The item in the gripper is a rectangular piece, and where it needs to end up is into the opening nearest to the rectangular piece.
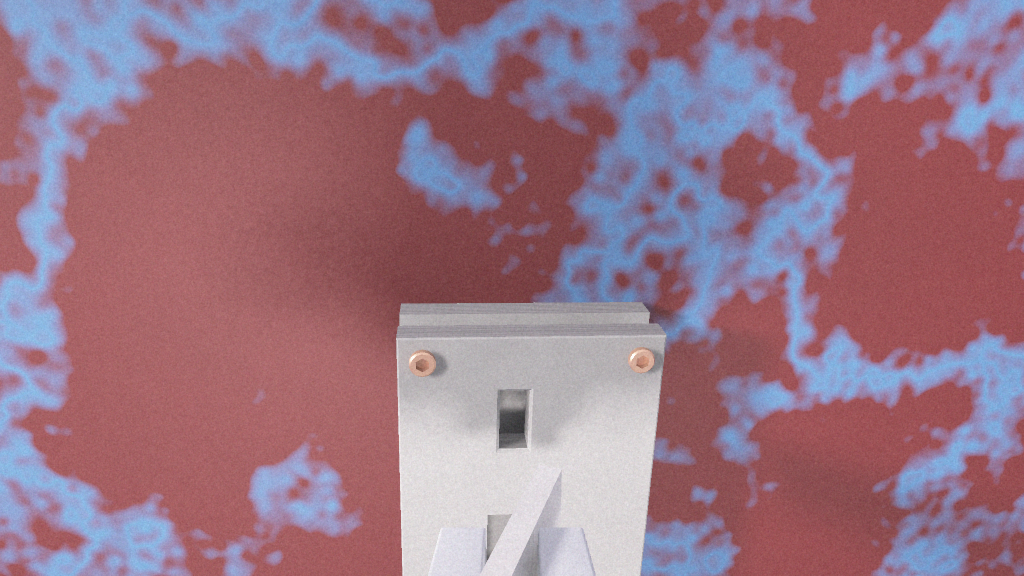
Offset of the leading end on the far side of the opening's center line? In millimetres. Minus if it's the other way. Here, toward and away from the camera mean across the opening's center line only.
6.2

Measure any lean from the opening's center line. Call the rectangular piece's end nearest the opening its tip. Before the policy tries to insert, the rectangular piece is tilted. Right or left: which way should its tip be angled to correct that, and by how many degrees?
Left, 23.0 degrees

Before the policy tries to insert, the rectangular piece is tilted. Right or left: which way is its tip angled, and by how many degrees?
Right, 23.0 degrees

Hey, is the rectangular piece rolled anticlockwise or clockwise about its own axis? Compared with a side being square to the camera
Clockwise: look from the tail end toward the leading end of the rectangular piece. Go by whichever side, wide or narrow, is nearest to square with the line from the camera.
anticlockwise

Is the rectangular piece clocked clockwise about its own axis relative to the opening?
no

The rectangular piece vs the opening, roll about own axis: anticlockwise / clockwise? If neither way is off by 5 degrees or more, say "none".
none

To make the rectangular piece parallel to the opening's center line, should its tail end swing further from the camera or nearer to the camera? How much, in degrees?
further, 5.5 degrees
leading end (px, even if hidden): (550, 492)
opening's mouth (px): (514, 421)
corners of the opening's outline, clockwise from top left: (500, 392), (530, 391), (527, 449), (498, 450)
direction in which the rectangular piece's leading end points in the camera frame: [0.31, -0.31, 0.90]
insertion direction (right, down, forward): [-0.10, -0.33, 0.94]
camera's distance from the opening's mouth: 16.5 cm
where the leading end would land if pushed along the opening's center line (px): (537, 440)
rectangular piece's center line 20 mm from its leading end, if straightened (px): (567, 560)
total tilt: 23.6 degrees
